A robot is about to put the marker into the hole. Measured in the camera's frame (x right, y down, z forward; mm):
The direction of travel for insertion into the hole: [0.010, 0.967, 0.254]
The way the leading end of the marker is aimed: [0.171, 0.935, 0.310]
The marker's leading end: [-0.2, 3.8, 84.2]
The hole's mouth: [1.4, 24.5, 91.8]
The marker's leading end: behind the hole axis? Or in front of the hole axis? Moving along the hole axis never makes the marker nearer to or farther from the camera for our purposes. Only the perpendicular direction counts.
In front
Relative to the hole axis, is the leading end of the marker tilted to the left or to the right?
Right
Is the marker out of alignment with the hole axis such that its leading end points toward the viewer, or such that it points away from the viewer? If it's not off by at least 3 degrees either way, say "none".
Away
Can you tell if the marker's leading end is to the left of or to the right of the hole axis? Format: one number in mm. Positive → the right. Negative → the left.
-1
